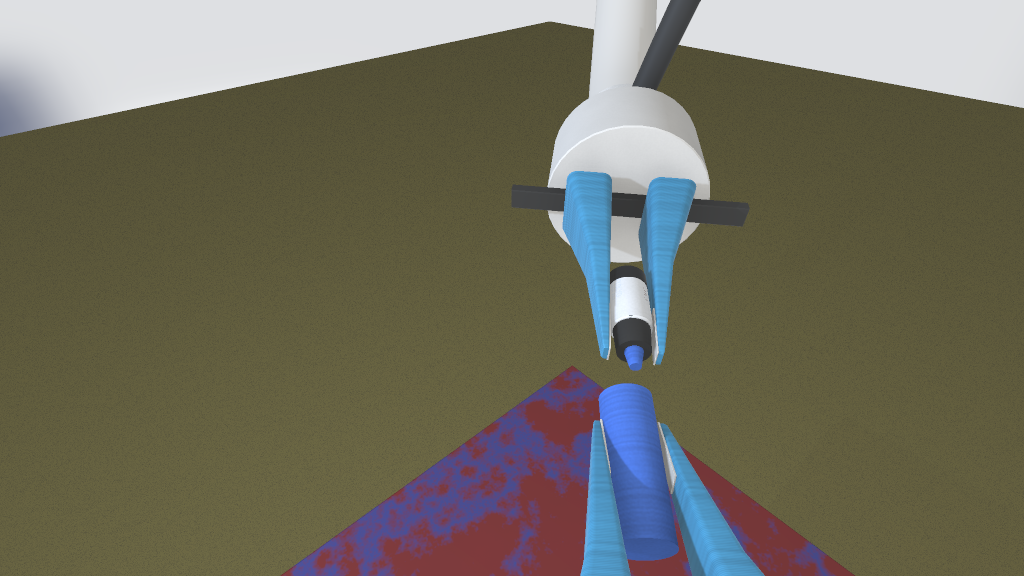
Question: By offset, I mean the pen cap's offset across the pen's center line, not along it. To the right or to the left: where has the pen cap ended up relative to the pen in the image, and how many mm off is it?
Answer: To the left, 4.6 mm
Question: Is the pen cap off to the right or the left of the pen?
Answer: It's off to the left.
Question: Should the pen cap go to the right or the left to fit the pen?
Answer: It should go to the right.
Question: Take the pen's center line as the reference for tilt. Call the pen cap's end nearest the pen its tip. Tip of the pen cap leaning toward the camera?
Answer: Yes
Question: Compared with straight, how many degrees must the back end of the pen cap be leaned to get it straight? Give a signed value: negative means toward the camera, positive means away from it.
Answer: -2°
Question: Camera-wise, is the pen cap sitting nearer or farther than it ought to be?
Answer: farther
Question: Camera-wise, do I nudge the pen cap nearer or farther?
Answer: nearer
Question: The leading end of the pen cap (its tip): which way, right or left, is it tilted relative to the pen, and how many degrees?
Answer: Left, 2°
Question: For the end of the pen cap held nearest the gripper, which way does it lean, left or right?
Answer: right
